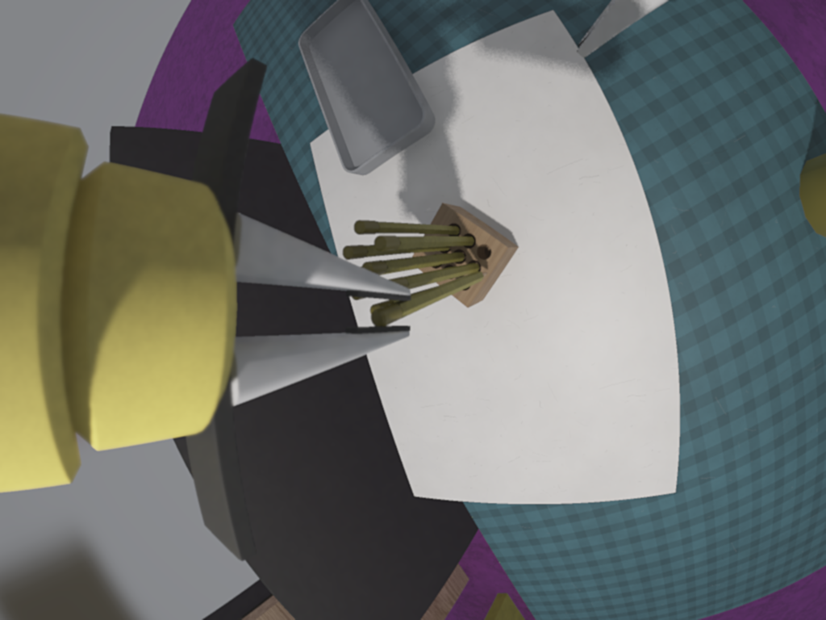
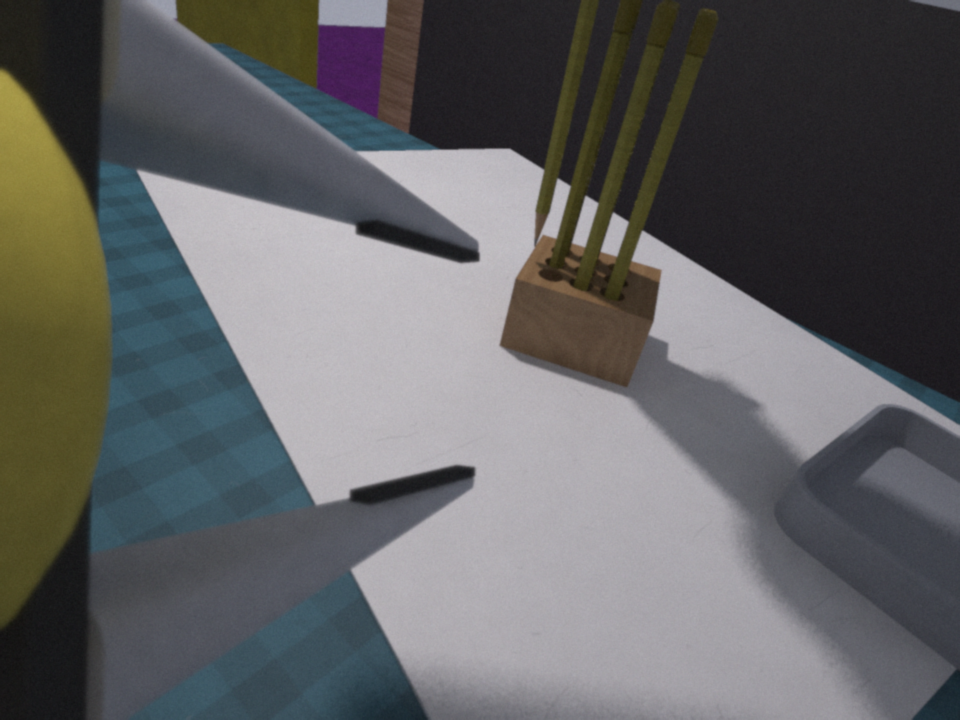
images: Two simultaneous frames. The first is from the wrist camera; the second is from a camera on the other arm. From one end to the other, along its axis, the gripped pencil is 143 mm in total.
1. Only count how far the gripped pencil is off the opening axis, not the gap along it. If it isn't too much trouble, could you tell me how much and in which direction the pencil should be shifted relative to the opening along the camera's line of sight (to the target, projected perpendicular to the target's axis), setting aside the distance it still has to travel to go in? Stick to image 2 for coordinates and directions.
12.1 mm toward the camera
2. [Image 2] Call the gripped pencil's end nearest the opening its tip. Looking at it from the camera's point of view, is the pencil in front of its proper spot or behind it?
behind
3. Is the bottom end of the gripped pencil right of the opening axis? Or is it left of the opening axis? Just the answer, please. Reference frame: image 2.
Left
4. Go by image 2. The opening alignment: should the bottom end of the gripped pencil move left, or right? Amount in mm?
11.4 mm right
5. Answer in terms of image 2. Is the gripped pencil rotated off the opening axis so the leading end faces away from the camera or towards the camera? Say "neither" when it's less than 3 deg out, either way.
neither
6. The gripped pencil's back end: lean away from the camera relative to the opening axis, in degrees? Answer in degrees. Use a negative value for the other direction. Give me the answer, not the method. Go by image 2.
2
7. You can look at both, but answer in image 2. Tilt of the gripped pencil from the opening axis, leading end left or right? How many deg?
1 deg right
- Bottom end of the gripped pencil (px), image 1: (486, 272)
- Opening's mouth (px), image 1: (484, 251)
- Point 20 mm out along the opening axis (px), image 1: (475, 252)
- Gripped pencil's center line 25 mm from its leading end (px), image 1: (475, 277)
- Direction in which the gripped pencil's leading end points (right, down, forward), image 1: [0.50, -0.23, 0.83]
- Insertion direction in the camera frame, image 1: [0.51, -0.19, 0.84]
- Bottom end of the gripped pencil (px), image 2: (534, 246)
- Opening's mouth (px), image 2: (550, 275)
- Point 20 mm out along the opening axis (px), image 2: (560, 238)
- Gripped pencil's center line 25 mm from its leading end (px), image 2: (545, 198)
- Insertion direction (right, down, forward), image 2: [-0.18, 0.80, 0.57]
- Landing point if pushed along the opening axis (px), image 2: (531, 259)
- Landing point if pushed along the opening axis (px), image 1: (489, 272)
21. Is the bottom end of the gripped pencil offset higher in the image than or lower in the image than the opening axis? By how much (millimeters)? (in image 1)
16.6 mm lower
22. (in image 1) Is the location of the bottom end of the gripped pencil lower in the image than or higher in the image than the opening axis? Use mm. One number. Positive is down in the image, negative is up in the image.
16.6
